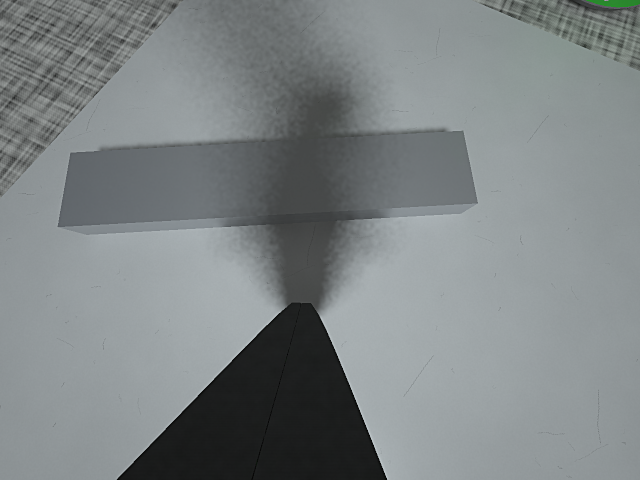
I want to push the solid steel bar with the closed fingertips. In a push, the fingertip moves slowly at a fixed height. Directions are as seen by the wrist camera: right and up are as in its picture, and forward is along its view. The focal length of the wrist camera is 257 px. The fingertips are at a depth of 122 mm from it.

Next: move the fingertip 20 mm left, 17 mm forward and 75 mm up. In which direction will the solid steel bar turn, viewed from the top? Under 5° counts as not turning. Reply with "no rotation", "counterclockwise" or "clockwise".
no rotation

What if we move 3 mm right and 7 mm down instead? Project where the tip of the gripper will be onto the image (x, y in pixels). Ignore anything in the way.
(307, 332)

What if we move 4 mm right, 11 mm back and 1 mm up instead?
(310, 325)

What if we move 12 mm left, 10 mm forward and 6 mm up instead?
(280, 300)
